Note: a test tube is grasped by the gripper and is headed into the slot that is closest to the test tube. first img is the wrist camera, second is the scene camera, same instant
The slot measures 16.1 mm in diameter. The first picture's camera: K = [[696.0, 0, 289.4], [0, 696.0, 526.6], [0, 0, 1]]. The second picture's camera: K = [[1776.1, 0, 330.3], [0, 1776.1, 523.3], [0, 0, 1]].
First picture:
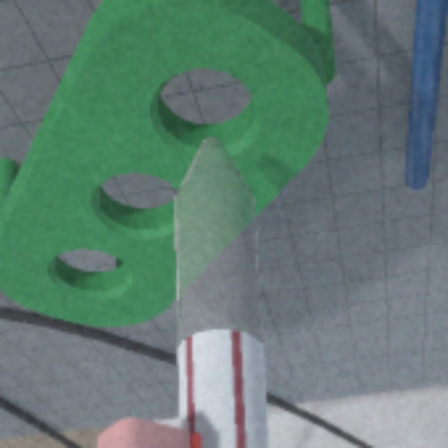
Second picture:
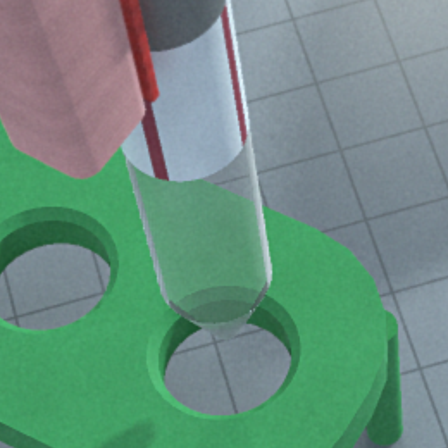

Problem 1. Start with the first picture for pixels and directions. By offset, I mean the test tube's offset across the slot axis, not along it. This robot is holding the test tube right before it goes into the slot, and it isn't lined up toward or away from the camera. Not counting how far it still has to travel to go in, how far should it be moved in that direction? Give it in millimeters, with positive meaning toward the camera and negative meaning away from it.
-1 mm

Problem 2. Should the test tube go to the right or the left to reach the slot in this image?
The left

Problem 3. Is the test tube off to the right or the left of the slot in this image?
The right
